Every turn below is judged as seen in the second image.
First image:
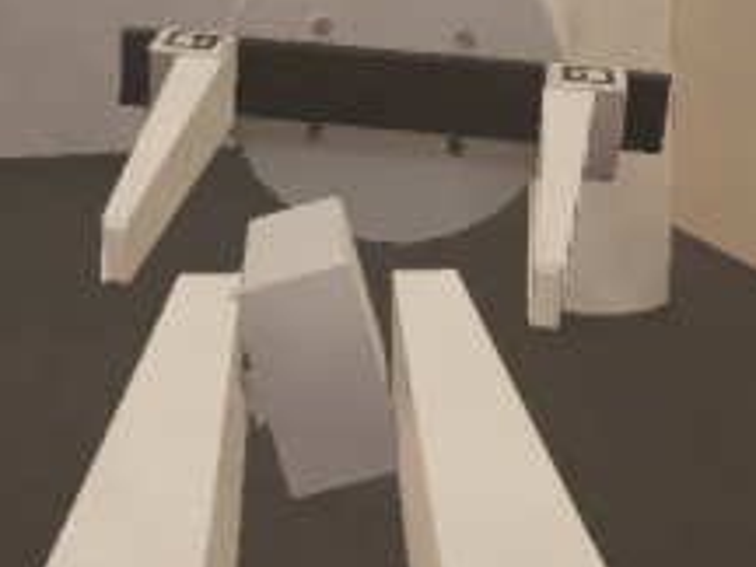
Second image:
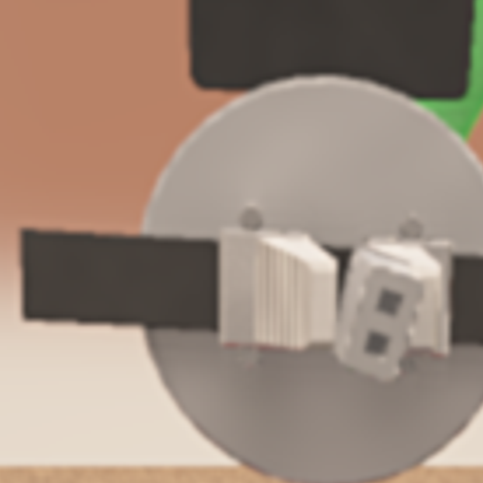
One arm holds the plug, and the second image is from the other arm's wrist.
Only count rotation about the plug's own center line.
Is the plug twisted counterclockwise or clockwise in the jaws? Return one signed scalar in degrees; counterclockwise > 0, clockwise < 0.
-14.9

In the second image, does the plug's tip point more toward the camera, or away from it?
Toward
